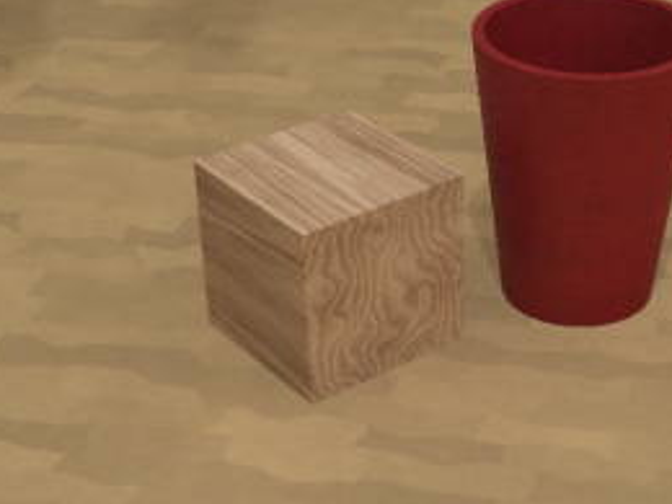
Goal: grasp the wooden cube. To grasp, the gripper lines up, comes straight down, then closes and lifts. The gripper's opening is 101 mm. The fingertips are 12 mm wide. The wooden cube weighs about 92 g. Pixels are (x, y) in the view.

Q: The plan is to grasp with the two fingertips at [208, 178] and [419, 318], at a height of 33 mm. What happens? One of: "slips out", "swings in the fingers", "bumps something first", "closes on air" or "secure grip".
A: secure grip
